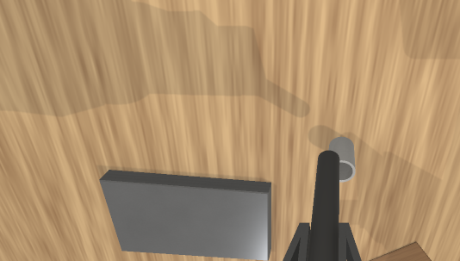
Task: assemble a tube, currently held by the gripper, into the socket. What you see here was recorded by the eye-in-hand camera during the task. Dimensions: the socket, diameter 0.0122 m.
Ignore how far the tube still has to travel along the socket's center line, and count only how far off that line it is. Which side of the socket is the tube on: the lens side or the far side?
the lens side
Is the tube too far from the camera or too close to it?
Too close to the camera, by 14.5 mm.
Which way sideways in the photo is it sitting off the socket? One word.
left
